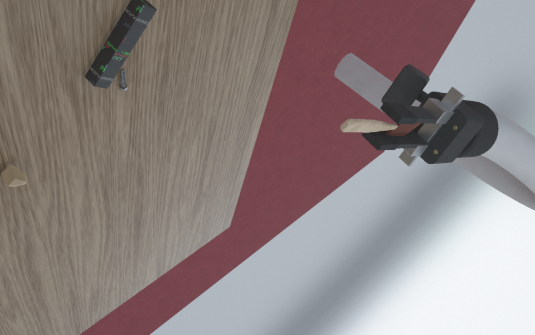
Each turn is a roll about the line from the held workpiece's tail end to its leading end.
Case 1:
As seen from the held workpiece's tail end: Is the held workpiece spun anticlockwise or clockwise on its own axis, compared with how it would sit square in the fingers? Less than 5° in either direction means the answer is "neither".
Anticlockwise
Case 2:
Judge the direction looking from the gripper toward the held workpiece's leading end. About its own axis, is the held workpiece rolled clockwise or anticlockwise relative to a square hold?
Anticlockwise
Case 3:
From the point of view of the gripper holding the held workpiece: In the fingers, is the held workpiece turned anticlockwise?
Yes
